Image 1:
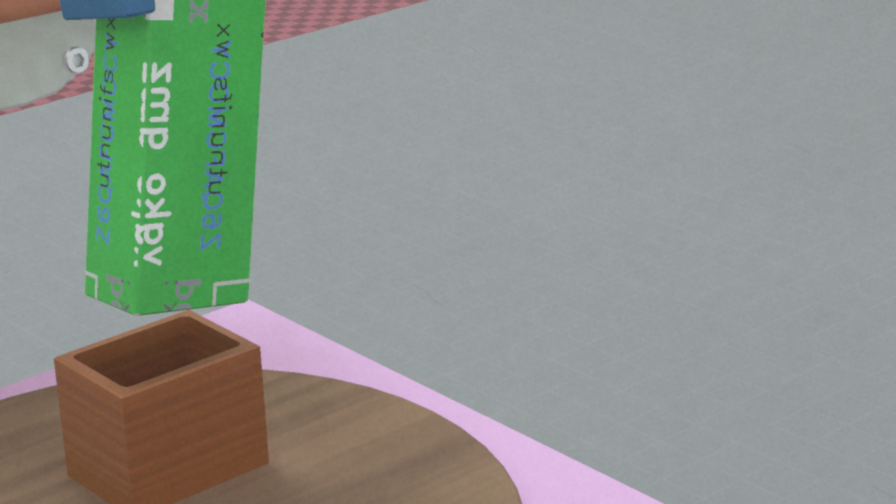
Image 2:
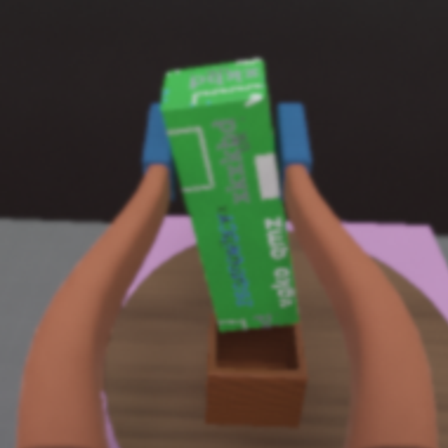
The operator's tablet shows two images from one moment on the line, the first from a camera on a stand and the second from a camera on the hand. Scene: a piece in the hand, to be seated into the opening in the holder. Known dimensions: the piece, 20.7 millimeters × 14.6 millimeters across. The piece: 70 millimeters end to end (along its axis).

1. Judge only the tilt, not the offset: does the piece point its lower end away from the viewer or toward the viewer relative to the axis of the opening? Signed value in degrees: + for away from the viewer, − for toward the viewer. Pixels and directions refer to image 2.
5
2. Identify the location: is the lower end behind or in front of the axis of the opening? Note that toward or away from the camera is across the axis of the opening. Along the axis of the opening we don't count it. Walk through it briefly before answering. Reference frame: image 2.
Image 2: lower end at (258, 304), opening at (256, 343)
Image 1: lower end at (166, 298), opening at (157, 350)
Let g be the gap along the axis, d the offset away from image 2's camera, and s the offset to the right in image 2
s ≈ -0.5 mm
In image 2 it looks 9.6 mm out along the axis: 0.63 g + 0.78 d = 9.6
In image 1 it looks 7.7 mm out along the axis: 0.91 g - 0.39 d - 0.17 s = 7.7
Solving: g = 10.1 mm, d = 4.1 mm
Final answer: behind
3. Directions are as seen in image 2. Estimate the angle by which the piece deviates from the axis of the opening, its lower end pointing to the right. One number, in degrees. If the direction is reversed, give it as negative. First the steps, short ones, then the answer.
Lower end at (258, 304)
50 mm back along its center line: (228, 158)
If it were straight, that would be at (273, 147)
The difference has a component of 43.3 px to the left
At about 4.47 px/mm, that's 43.3 / 4.47 = 9.7 mm
Its back end leans asin(9.7 / 50) = 11° that way, so its lower end points to the right
Final answer: 11
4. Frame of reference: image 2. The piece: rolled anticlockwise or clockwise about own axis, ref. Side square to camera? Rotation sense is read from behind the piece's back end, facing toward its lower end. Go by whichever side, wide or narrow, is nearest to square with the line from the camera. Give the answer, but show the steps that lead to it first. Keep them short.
Across its lower end, its midline runs from (219, 308) to (296, 300)
Square to the camera, that would run from (220, 312) to (295, 296)
So it's rolled about 7° clockwise
Final answer: clockwise
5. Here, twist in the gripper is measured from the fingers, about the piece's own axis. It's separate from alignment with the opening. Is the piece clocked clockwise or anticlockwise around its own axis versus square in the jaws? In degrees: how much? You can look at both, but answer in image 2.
0°
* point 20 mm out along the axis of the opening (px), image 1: (145, 231)
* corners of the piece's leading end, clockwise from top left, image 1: (82, 294), (195, 282), (250, 302), (135, 316)
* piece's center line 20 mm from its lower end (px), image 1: (173, 170)
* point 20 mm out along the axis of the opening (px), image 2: (261, 289)
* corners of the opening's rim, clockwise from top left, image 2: (216, 318), (293, 320), (299, 370), (215, 367)
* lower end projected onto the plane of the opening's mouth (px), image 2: (255, 330)
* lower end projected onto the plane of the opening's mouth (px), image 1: (172, 358)
